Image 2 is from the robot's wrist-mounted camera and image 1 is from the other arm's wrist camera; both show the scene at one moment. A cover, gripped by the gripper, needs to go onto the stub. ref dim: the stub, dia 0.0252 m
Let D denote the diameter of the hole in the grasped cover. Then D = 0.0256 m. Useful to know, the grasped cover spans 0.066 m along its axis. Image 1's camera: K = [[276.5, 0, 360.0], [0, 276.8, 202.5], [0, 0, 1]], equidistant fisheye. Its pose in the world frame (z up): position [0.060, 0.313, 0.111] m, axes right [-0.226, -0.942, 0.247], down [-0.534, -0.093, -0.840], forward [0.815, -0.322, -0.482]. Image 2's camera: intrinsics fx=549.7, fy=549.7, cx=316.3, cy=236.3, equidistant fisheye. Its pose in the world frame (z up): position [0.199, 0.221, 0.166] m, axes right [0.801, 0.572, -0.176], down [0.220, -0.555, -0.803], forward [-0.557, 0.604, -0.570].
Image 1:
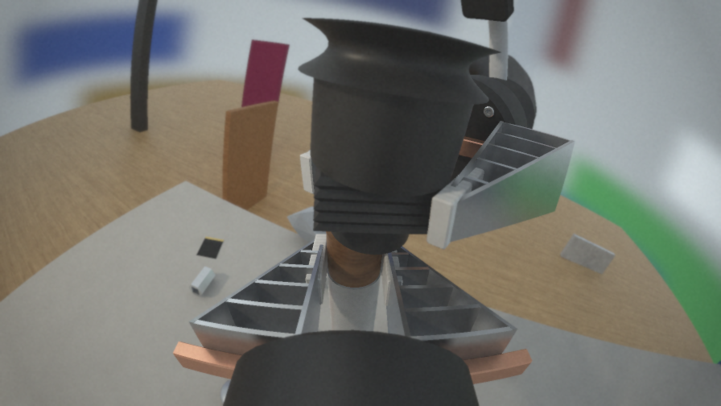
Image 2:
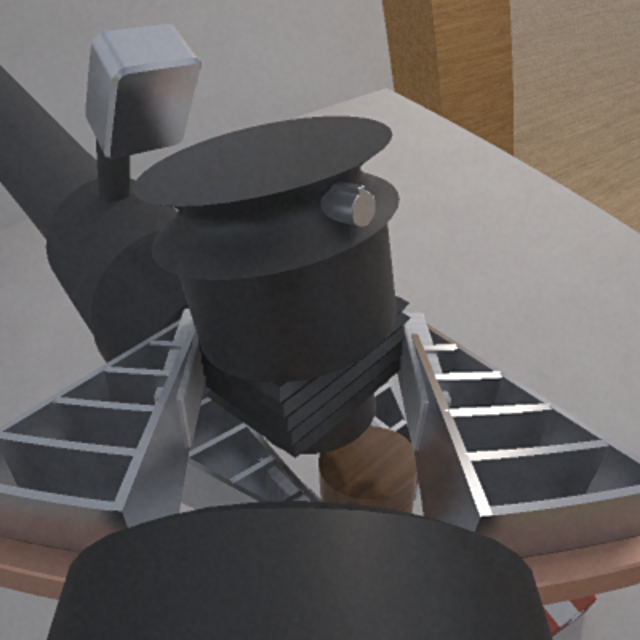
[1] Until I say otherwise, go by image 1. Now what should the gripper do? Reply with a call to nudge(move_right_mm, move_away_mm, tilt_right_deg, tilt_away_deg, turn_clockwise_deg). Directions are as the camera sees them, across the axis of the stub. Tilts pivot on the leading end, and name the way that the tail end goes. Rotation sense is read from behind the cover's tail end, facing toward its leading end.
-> nudge(-5.5, 13.0, -5, 4, 0)
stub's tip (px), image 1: [355, 227]
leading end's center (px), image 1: [369, 225]
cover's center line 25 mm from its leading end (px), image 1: [380, 164]
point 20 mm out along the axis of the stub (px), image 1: [356, 186]
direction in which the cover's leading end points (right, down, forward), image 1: [-0.12, 0.80, 0.59]
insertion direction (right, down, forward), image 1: [-0.04, 0.84, 0.54]
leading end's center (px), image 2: [316, 411]
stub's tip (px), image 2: [368, 460]
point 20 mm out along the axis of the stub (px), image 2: [369, 403]
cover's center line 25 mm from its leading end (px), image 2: [299, 330]
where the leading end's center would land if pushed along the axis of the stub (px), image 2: [318, 443]
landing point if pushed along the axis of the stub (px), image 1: [368, 249]
